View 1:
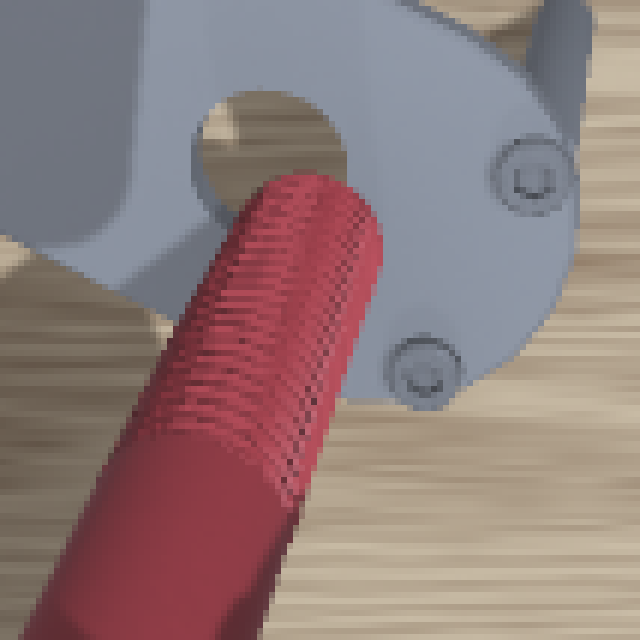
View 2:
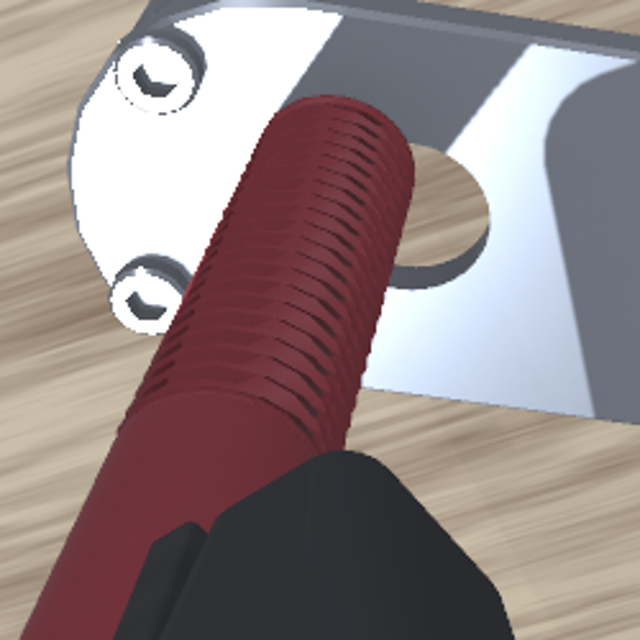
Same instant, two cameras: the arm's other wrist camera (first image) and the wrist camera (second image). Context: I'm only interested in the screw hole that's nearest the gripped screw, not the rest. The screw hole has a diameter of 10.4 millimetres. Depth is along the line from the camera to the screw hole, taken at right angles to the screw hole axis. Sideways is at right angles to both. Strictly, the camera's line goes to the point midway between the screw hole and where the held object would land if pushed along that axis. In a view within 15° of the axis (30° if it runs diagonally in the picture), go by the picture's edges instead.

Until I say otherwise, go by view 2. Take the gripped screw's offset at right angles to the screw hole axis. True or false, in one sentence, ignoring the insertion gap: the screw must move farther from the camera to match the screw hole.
True, it must move farther from the camera.
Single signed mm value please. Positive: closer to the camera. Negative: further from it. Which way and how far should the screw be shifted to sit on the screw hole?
-2.5
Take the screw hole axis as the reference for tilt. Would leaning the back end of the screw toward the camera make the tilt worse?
Yes
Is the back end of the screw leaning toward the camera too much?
Yes
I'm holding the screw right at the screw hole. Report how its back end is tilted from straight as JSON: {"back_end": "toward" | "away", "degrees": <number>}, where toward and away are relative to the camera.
{"back_end": "toward", "degrees": 2}
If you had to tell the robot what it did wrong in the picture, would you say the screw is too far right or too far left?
I'd say it's too far left.
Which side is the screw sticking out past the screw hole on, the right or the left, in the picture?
left
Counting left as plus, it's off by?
4.8 mm
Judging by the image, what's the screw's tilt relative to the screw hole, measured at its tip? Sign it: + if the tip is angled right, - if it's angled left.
2°
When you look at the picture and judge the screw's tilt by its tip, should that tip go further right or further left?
The tip should go further left.
